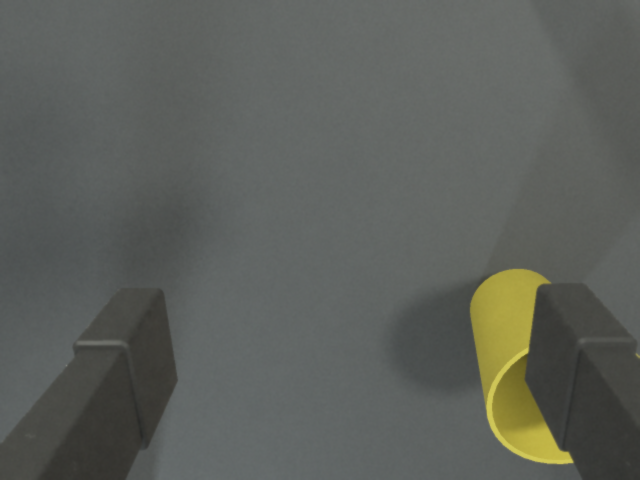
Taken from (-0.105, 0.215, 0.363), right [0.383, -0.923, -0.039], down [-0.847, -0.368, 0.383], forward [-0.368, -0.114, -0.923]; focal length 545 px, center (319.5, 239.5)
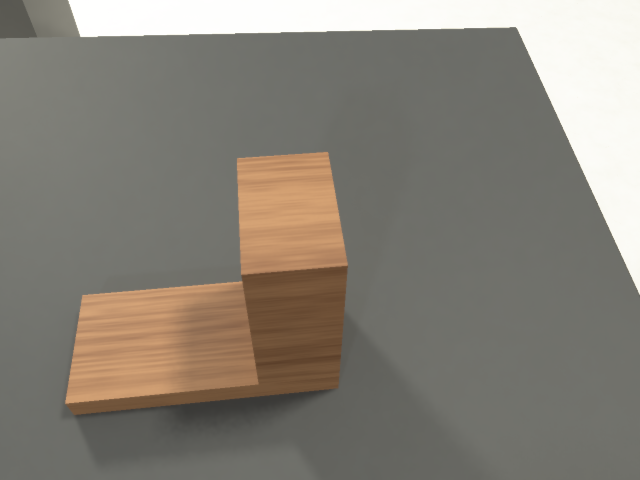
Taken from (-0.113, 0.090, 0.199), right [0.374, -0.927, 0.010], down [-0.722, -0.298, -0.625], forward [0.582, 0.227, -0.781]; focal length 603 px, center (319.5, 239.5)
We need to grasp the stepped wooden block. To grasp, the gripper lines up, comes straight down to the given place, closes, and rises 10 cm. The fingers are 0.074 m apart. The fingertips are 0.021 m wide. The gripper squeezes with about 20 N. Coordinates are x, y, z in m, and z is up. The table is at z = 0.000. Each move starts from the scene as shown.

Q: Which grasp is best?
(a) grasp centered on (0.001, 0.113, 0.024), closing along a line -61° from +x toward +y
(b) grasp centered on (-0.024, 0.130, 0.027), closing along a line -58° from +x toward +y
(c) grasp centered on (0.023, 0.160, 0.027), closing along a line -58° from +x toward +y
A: (b)

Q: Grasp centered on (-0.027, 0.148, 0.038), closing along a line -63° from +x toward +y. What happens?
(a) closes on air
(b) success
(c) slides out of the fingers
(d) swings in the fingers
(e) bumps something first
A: b

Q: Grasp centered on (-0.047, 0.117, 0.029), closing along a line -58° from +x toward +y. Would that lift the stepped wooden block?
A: No

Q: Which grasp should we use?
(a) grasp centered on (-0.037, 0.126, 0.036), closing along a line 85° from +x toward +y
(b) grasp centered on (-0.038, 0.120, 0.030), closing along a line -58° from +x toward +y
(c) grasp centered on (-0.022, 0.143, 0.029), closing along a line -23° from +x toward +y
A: (c)

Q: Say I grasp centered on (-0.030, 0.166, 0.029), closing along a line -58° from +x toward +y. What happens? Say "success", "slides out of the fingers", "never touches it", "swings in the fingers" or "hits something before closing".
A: hits something before closing

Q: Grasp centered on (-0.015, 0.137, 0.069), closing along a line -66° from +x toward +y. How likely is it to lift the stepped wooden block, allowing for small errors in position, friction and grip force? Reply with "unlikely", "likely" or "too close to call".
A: likely

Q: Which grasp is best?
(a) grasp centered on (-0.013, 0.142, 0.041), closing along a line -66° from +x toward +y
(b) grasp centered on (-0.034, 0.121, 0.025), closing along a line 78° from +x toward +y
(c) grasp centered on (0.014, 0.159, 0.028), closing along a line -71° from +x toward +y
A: (a)
